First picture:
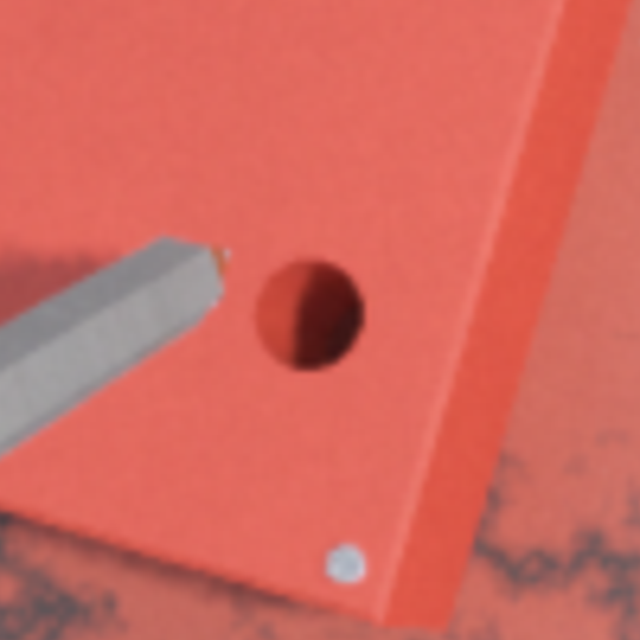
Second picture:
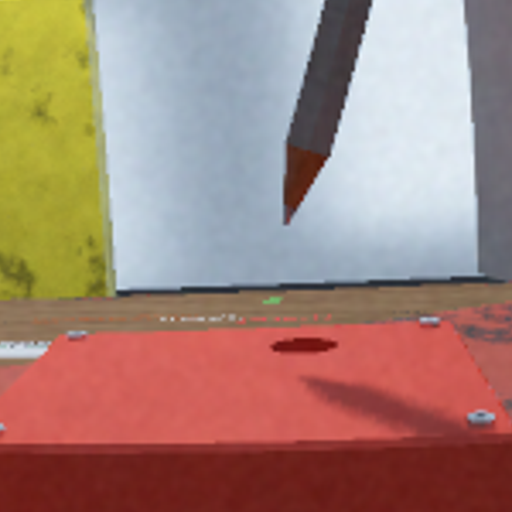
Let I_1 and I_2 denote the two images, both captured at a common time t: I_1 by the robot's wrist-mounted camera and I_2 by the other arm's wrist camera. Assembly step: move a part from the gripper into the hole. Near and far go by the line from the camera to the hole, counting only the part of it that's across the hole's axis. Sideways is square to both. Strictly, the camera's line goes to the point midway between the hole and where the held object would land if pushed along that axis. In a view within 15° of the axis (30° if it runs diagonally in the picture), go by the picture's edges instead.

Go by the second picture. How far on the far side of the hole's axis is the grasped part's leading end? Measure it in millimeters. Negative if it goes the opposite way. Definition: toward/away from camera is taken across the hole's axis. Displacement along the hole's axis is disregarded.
-4.0

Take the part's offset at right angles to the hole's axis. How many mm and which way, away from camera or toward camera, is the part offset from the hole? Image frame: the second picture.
4.0 mm toward the camera.

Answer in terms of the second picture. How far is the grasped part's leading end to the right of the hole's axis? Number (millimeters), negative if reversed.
-2.7

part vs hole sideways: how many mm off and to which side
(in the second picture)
2.7 mm, left
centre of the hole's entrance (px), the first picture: (309, 315)
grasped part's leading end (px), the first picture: (225, 252)
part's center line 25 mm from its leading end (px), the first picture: (142, 304)
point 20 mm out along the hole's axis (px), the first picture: (263, 291)
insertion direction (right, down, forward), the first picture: [0.20, 0.08, 0.98]
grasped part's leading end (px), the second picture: (284, 224)
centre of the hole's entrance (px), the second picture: (303, 345)
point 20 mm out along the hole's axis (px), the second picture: (299, 241)
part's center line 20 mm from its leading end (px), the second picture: (315, 120)
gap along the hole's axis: 23.8 mm
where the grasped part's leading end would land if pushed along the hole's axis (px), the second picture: (289, 351)
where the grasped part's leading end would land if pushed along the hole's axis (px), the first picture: (283, 283)

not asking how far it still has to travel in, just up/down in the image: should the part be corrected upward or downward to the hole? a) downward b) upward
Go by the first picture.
a

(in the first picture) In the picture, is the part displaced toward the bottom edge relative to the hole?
No
